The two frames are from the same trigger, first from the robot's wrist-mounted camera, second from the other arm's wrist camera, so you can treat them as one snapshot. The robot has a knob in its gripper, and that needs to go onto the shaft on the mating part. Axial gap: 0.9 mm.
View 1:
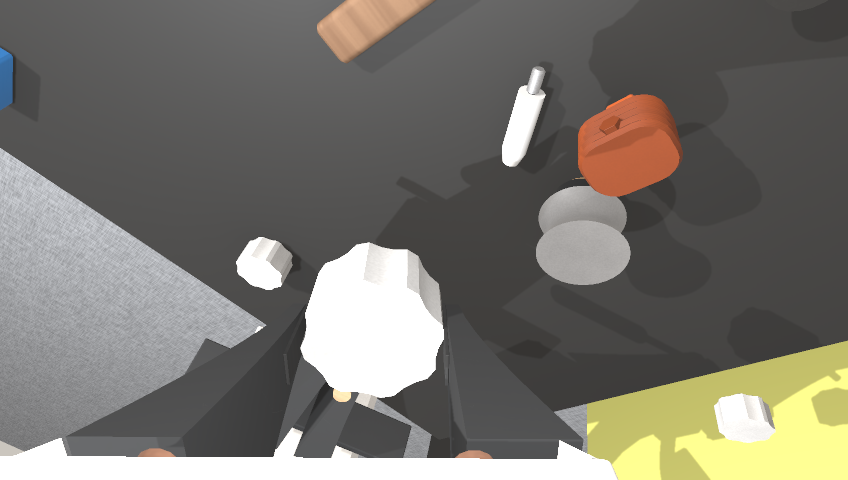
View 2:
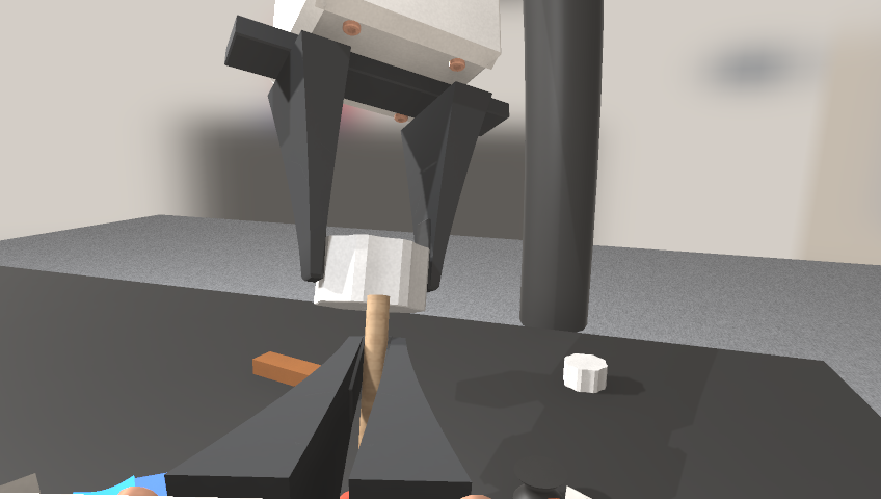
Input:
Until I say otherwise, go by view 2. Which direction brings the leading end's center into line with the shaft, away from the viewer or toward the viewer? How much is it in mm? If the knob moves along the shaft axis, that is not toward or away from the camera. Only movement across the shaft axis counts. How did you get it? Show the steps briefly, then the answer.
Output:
View 2: leading end at (369, 307), shaft at (378, 296)
View 1: leading end at (377, 298), shaft at (341, 394)
Let g be the gap along the axis, d the offset away from view 2's camera, and s the offset to the right in view 2
s ≈ -2.1 mm
In view 2 it looks -3.5 mm out along the axis: 0.99 g - 0.13 d = -3.5
In view 1 it looks -24.3 mm out along the axis: 0.65 g - 0.75 d + 0.13 s = -24.3
Solving: g = 0.8 mm, d = 32.7 mm
Answer: Toward, 32.7 mm
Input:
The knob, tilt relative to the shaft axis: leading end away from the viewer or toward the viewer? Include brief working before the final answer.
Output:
Leading end at (369, 307)
10 mm back along its center line: (372, 273)
If it were straight, that would be at (371, 273)
The difference has a component of 0.2 px toward the viewer
At about 0.59 px/mm, that's 0.2 / 0.59 = 0.3 mm
Its rear end leans asin(0.3 / 10) = 2° that way, so its leading end points away from the viewer
Answer: Away
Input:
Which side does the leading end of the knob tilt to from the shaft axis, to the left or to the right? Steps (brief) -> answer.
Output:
Leading end at (369, 307)
10 mm back along its center line: (372, 273)
If it were straight, that would be at (371, 273)
The difference has a component of 1.1 px to the right
At about 3.46 px/mm, that's 1.1 / 3.46 = 0.3 mm
Its rear end leans asin(0.3 / 10) = 2° that way, so its leading end points to the left
Answer: Left
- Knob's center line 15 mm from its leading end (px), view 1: (373, 334)
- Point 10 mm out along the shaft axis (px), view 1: (336, 420)
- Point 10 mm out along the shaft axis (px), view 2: (380, 253)
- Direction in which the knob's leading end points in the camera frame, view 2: [-0.06, 0.98, -0.19]
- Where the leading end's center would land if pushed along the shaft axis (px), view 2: (369, 310)
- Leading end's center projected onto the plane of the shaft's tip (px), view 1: (377, 297)
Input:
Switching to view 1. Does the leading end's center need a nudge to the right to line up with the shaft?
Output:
No
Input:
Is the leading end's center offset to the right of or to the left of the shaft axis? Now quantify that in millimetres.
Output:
Right, 4.5 mm
